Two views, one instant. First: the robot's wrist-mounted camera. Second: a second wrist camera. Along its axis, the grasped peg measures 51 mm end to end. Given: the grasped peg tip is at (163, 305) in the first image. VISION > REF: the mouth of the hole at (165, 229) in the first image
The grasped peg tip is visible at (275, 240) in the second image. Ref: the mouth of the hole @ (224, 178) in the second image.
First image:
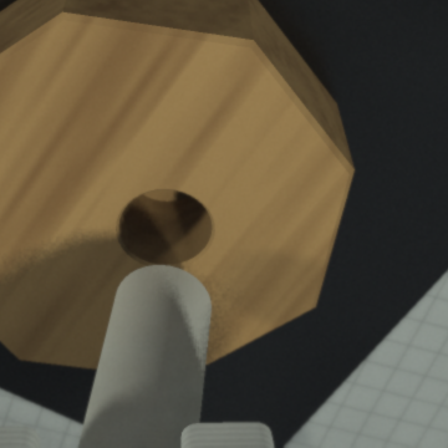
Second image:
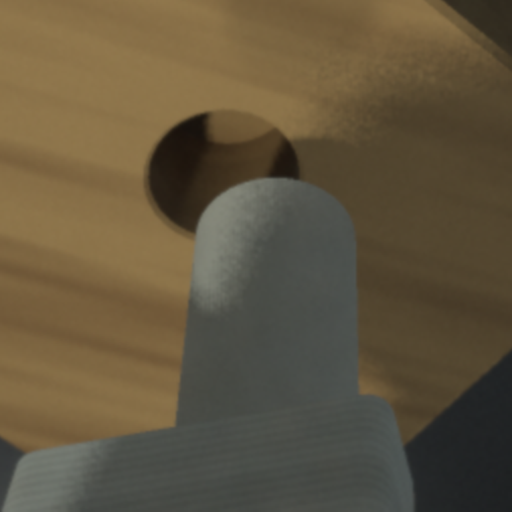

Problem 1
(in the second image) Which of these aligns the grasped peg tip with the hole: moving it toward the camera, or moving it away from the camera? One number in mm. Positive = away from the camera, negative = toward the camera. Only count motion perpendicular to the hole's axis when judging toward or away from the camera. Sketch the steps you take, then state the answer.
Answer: The second image: tip at (275, 240), hole at (224, 178)
The first image: tip at (163, 305), hole at (165, 229)
Let g be the gap along the axis, d the offset away from the second image's camera, and s the offset to the right in the second image
s ≈ 4.1 mm
In the second image it looks 4.4 mm out along the axis: 0.58 g + 0.82 d - 0.02 s = 4.4
In the first image it looks 8.9 mm out along the axis: 0.63 g - 0.15 d + 0.76 s = 8.9
Solving: g = 9.0 mm, d = -0.9 mm
Answer: 0.9

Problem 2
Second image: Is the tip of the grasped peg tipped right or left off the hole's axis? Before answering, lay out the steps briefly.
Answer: Tip at (275, 240)
10 mm back along its center line: (271, 345)
If it were straight, that would be at (276, 334)
The difference has a component of 5.0 px left
At about 14.69 px/mm, that's 5.0 / 14.69 = 0.3 mm
Its rear end leans asin(0.3 / 10) = 2° that way, so its tip points right
Answer: Right

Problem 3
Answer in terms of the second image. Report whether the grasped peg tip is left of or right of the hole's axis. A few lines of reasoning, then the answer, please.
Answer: Tip at (275, 240), hole at (224, 178)
Gap along the axis ≈ 9.0 mm
Pushed straight in, it lands at (275, 168)
Its miss has a component of 51.0 px right
Scale that way ≈ 12.59 px/mm
Offset = 51.0 / 12.59 = 4.1 mm
Answer: Right

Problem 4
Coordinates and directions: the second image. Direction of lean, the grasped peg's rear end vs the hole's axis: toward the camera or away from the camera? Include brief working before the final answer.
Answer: Tip at (275, 240)
10 mm back along its center line: (271, 345)
If it were straight, that would be at (276, 334)
The difference has a component of 12.5 px away from the camera
At about 11.97 px/mm, that's 12.5 / 11.97 = 1.0 mm
Its rear end leans asin(1.0 / 10) = 6° that way, so its tip points toward the camera
Answer: Away
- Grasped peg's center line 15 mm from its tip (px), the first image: (146, 400)
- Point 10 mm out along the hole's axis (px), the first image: (163, 284)
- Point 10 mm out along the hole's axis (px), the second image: (220, 259)
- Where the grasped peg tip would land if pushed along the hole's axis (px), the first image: (164, 255)

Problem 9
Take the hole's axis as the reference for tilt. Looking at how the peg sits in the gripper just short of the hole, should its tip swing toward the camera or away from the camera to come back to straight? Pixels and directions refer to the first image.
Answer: Its tip should swing 3° toward the camera.

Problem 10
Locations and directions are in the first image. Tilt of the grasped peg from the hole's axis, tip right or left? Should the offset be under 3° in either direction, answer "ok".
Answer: Right

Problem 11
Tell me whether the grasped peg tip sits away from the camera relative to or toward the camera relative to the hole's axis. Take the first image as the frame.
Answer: Away

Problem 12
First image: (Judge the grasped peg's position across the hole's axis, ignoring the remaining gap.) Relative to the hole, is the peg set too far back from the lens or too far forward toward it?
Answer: Too far back from the lens, 4.1 mm.
